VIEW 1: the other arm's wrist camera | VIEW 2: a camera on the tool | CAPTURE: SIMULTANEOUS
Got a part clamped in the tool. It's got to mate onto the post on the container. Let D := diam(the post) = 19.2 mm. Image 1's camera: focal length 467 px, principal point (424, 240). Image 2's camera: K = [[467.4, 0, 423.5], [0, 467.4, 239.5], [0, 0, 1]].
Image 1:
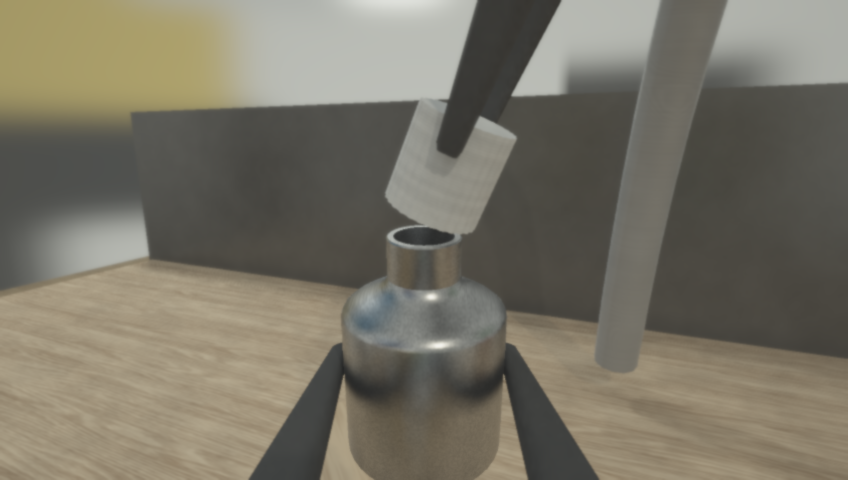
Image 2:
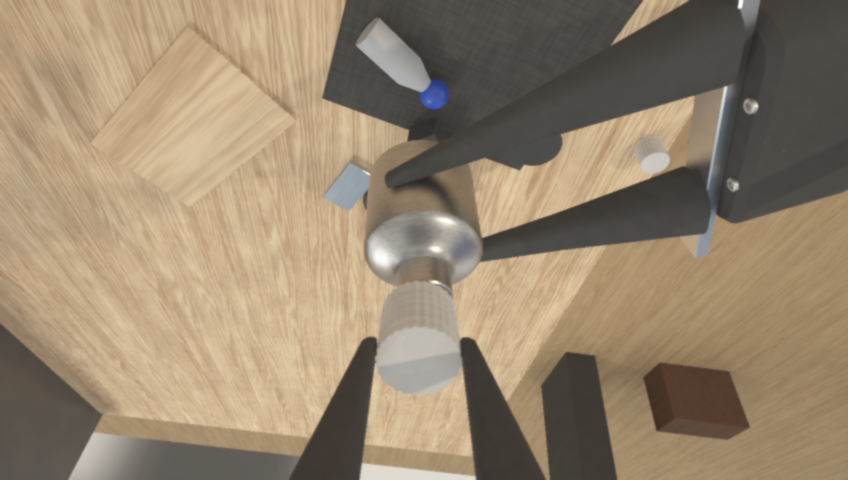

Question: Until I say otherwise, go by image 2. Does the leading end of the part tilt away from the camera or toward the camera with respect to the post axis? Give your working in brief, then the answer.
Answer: If it were straight, the part would be seen about 56° from end-on
It's seen about 34° from end-on
Its rear end leans 56 - 34 = 22° toward the camera, so its leading end points away from the camera
Final answer: away
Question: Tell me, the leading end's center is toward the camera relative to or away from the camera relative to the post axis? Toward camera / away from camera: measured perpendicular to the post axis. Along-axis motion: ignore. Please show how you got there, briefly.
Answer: Image 2: leading end at (418, 312), post at (425, 298)
Image 1: leading end at (430, 209), post at (424, 235)
Let g be the gap along the axis, d the offset away from image 2's camera, and s the offset to the right in image 2
s ≈ -2.2 mm
In image 2 it looks 4.5 mm out along the axis: 0.81 g + 0.59 d = 4.5
In image 1 it looks 1.7 mm across the axis (right is positive): -0.96 d - 0.28 s = 1.7
Solving: g = 6.4 mm, d = -1.1 mm
Final answer: toward
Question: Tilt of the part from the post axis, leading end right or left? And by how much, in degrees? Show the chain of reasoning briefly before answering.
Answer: Leading end at (418, 312)
20 mm back along its center line: (418, 352)
If it were straight, that would be at (420, 369)
The difference has a component of 1.0 px left
At about 3.42 px/mm, that's 1.0 / 3.42 = 0.3 mm
Its rear end leans asin(0.3 / 20) = 1° that way, so its leading end points right
Final answer: 1° right
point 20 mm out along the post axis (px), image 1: (424, 156)
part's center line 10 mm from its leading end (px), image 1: (445, 173)
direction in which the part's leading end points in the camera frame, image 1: [-0.36, 0.85, 0.38]
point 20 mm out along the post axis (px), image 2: (426, 351)
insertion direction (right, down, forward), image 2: [-0.03, -0.73, 0.68]
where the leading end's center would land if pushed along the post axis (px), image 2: (418, 297)
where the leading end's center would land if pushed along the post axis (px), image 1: (430, 233)
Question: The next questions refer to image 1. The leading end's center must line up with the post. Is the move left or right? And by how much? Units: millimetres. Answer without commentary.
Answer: 1.7 mm left
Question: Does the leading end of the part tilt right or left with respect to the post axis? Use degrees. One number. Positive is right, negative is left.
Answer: -21
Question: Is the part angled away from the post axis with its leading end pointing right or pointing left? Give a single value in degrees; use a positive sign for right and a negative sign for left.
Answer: -21
